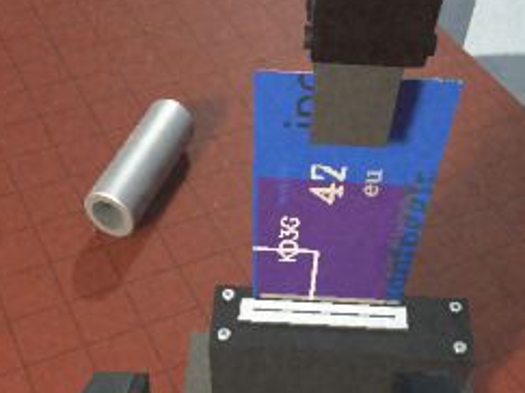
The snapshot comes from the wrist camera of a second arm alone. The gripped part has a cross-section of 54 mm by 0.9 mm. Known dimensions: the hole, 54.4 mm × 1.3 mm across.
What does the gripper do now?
It's lined up and straight, so guide it straight in.
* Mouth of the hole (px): [323, 312]
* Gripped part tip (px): [325, 300]
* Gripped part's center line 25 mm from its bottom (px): [333, 250]
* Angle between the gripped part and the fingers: 0.0°
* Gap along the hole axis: 0.72 cm
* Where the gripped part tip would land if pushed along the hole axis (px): [323, 313]
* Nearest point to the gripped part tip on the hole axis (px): [325, 300]
